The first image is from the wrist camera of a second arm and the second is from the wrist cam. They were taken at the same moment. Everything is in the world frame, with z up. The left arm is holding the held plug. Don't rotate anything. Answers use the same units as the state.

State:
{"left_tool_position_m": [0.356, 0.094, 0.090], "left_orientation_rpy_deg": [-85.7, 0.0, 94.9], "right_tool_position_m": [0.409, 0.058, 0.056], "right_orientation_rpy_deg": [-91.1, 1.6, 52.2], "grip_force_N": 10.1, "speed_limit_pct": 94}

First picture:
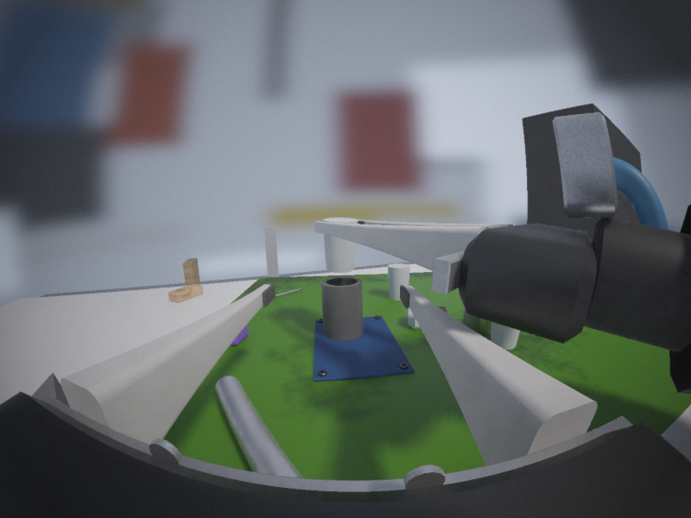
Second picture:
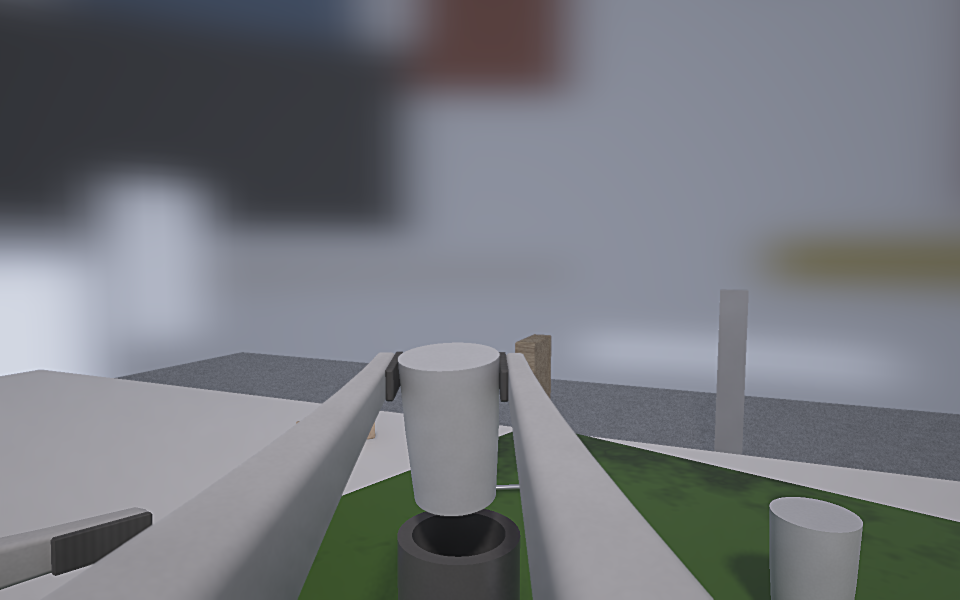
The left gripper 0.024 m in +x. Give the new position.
[0.380, 0.094, 0.090]
